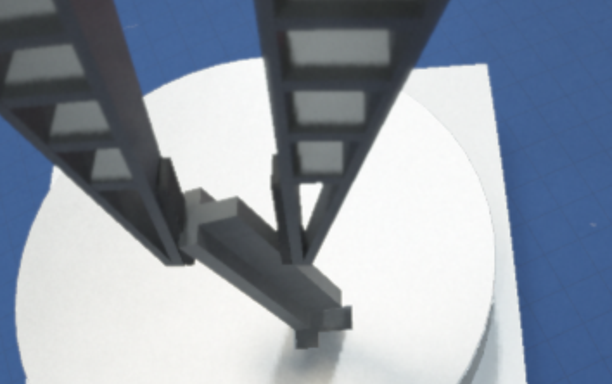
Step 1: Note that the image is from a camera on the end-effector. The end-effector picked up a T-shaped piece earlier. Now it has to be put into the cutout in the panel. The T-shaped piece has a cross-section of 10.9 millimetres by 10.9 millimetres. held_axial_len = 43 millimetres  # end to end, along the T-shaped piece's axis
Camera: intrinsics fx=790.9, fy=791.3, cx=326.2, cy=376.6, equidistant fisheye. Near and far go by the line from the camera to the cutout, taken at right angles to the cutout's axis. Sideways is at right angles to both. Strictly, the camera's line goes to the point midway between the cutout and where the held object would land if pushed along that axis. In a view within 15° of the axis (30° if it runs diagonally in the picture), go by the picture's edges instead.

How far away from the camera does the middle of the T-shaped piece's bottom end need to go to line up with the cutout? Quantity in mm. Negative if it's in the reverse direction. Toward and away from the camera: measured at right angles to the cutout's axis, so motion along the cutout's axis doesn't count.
-2.4

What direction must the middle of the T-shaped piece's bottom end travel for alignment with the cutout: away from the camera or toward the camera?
toward

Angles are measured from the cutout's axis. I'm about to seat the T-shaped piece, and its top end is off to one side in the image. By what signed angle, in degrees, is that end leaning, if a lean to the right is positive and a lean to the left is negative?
-14°
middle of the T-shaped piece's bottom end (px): (318, 302)
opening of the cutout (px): (322, 319)
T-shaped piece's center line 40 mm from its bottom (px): (219, 220)
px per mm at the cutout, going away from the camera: 4.3
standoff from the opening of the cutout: 3.5 mm
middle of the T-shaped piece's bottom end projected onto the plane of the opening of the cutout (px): (321, 308)
